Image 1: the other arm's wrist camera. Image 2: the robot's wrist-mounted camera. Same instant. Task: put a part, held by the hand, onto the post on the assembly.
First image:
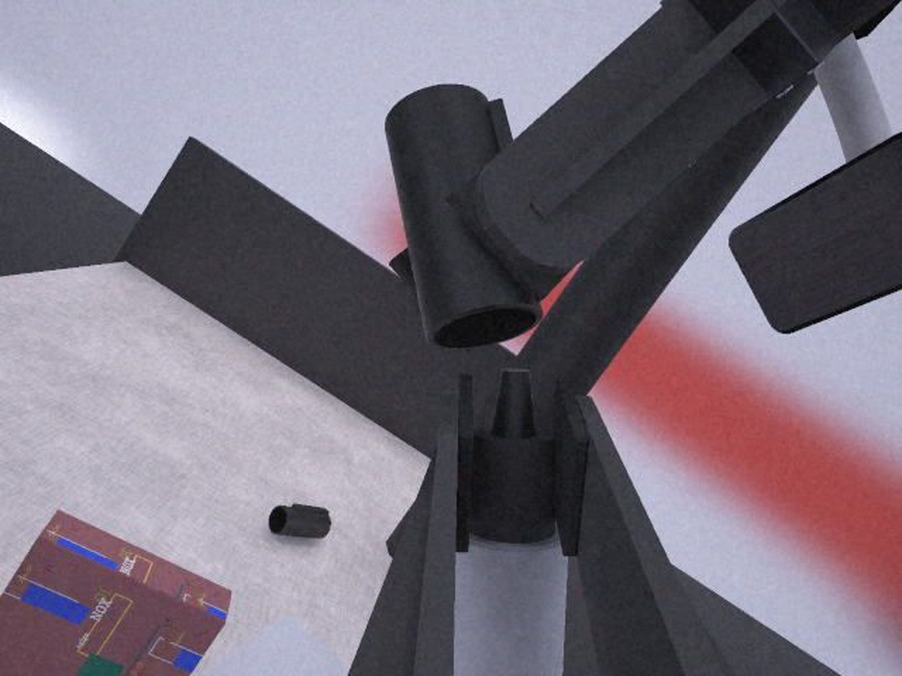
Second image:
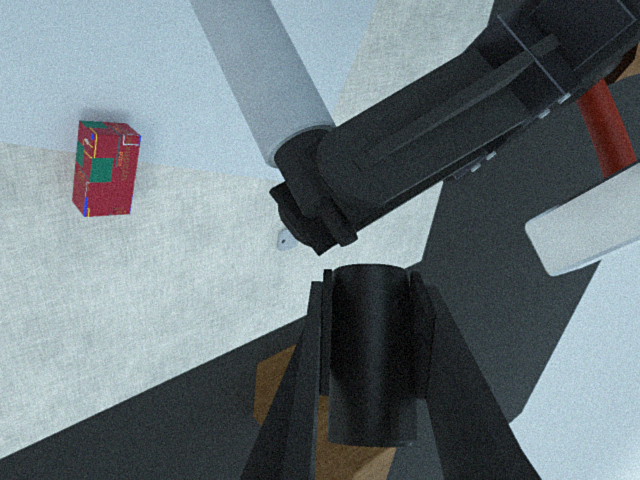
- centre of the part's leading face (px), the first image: [485, 329]
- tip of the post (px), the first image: [515, 370]
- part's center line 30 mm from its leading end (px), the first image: [448, 168]
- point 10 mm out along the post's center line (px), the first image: [518, 311]
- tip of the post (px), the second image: [349, 242]
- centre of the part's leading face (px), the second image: [370, 272]
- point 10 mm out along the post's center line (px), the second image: [368, 279]
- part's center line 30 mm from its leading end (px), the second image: [369, 397]
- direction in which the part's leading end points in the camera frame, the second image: [0.04, -0.96, 0.28]
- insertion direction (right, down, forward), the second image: [-0.42, -0.87, 0.25]
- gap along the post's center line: 7.2 mm
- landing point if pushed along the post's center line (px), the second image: [357, 246]
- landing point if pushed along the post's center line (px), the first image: [483, 374]
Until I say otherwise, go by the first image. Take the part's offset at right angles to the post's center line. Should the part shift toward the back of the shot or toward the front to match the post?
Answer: Toward the back
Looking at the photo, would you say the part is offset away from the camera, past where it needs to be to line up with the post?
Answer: No
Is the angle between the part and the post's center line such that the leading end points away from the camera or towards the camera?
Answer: towards
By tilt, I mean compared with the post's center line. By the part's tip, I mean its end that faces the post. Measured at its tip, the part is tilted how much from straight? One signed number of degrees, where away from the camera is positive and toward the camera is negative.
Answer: -23°
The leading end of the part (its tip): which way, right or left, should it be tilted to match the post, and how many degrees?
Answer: Left, 14°
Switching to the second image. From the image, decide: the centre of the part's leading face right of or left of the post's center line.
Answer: right
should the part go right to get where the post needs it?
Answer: no
